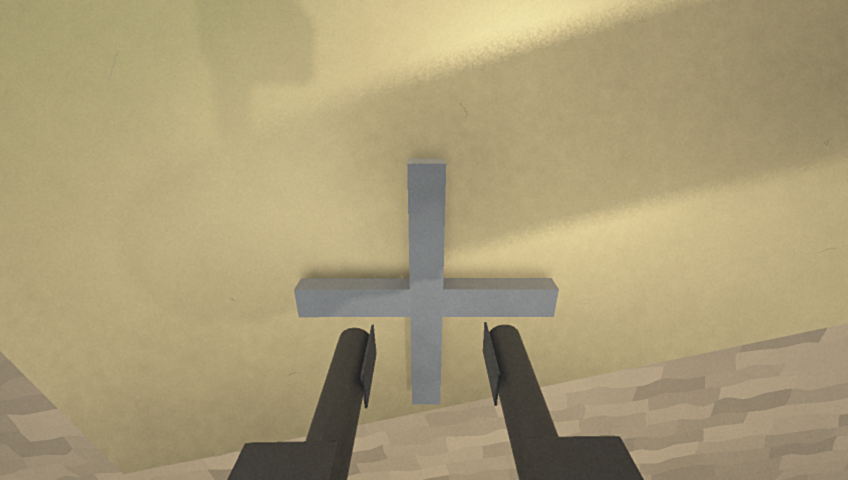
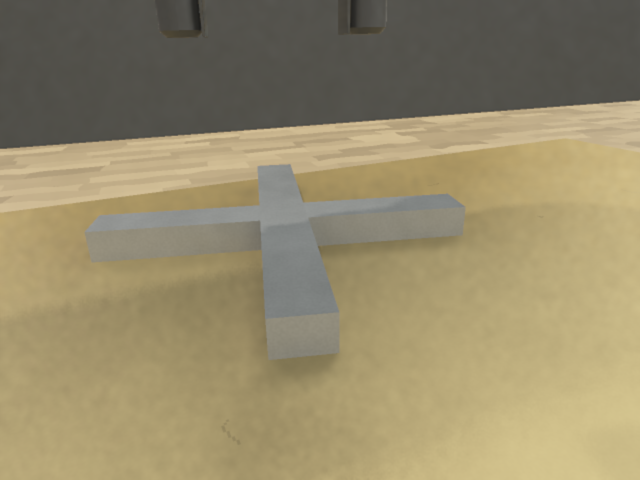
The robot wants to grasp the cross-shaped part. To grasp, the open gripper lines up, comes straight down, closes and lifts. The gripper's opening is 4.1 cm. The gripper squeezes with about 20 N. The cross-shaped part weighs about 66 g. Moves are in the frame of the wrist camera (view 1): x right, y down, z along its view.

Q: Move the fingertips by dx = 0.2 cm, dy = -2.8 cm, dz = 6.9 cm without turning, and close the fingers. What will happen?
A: It's held firmly, and lifts cleanly.

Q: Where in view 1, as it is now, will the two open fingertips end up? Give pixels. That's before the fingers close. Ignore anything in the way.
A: (396, 256) and (467, 254)

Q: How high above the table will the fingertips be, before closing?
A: 0.5 cm
